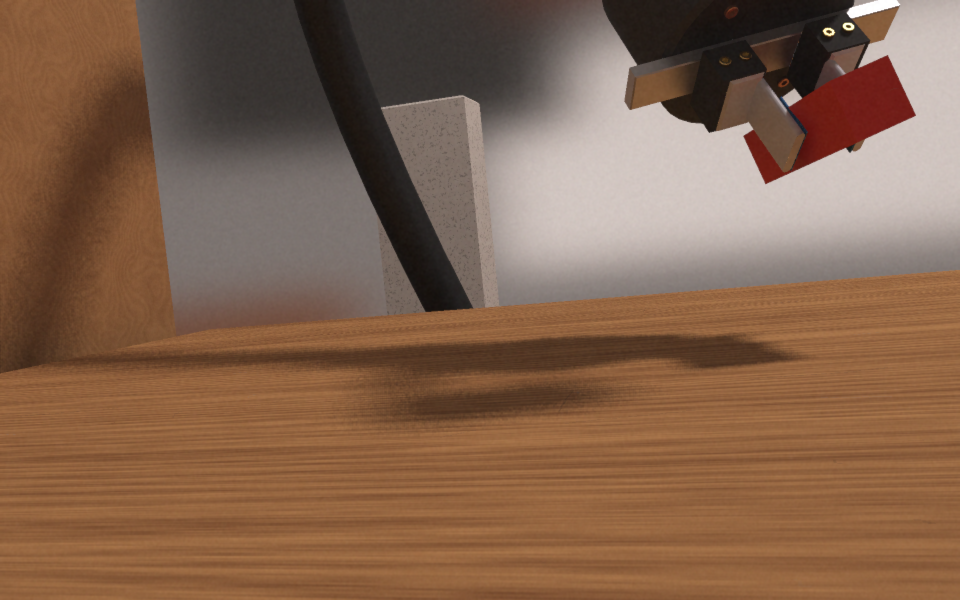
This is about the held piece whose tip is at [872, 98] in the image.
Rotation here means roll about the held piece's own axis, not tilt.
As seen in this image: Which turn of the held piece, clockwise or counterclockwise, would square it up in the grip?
clockwise

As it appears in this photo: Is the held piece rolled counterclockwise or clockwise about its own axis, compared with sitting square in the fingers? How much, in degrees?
7 degrees counterclockwise

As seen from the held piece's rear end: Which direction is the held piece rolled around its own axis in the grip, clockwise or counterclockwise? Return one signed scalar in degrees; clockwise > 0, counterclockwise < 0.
+7
